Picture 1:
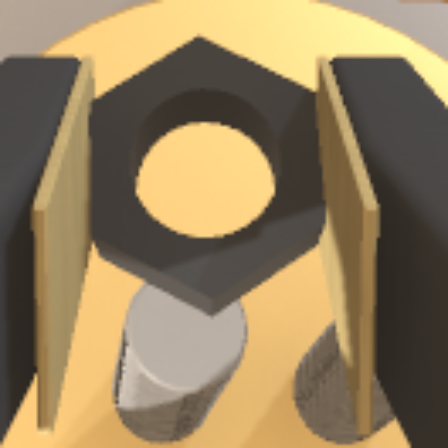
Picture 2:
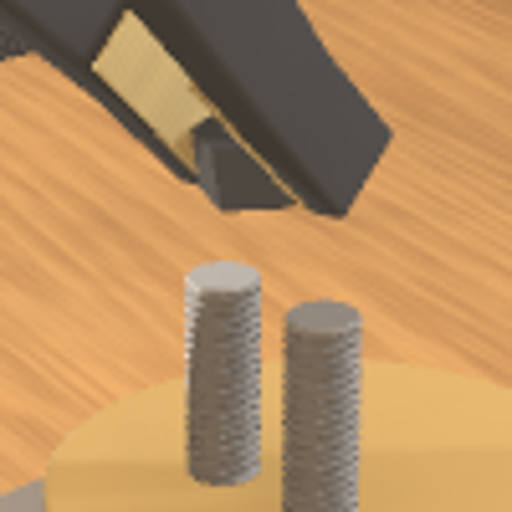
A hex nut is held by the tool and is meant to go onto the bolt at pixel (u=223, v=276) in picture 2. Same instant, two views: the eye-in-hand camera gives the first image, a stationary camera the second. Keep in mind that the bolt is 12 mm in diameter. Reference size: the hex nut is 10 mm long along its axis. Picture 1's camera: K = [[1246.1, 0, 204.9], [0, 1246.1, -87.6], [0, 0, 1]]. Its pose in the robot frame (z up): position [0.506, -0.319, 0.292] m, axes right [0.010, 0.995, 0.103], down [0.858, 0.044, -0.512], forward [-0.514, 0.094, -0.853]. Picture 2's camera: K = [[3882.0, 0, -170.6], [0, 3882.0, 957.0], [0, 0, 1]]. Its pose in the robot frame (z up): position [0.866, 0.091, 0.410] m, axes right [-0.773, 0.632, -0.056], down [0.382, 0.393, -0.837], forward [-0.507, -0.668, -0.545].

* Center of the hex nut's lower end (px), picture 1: x=205, y=189
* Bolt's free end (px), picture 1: x=187, y=327
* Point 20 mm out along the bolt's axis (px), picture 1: x=209, y=270
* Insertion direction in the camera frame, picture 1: [-0.10, 0.51, 0.85]
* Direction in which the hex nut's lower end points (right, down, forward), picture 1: [0.00, 0.43, 0.90]
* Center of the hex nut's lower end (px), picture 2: x=270, y=185
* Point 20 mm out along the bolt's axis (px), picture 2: x=223, y=151
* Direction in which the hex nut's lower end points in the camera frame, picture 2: [0.19, 0.83, 0.52]
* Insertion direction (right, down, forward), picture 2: [0.06, 0.84, 0.55]
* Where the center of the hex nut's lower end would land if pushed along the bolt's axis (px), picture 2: x=269, y=259
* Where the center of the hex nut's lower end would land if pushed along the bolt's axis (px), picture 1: x=192, y=228
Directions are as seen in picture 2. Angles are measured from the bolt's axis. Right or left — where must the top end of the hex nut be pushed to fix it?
It must be pushed to the right.
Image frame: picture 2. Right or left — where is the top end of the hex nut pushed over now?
It is pushed over to the left.
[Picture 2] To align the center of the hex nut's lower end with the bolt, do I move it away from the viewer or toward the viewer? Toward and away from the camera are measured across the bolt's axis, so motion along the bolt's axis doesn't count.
Toward
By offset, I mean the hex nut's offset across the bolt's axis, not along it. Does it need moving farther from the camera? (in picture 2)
No.
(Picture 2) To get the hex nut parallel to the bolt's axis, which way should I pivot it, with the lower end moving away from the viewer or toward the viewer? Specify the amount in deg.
Away, 1°
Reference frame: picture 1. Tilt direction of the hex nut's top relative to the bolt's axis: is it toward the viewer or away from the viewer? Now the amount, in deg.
Toward, 7°
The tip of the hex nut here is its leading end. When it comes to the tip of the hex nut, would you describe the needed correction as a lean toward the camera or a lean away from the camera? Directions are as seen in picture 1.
Toward
